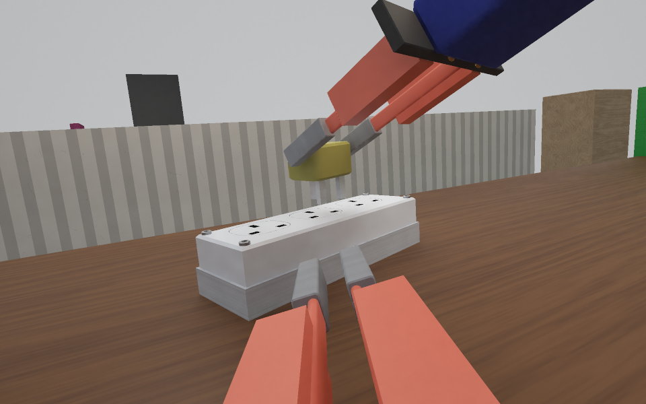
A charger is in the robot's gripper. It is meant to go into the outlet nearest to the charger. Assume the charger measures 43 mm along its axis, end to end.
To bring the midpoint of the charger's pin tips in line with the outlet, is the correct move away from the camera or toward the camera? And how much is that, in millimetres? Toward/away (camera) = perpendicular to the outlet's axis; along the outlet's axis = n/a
Can't tell exactly from this view: somewhere between 3.0 mm toward and 15.0 mm away. A closer look or another angle would help.

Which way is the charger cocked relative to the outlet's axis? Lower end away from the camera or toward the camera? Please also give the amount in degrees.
2 degrees away

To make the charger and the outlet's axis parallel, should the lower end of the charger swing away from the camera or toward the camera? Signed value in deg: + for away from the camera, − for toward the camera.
-2

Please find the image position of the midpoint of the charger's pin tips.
(323, 200)

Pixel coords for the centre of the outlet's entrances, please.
(315, 213)

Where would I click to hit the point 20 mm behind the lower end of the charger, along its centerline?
(320, 174)

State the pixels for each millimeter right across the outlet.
1.3

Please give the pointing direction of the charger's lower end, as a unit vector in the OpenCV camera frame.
[0.08, 0.98, 0.20]

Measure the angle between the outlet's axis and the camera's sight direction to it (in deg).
79

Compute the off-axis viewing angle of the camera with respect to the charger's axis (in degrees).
79

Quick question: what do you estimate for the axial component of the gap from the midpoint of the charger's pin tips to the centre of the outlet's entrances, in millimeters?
10.1

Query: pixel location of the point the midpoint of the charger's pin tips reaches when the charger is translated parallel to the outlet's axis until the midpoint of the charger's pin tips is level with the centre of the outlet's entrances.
(324, 212)
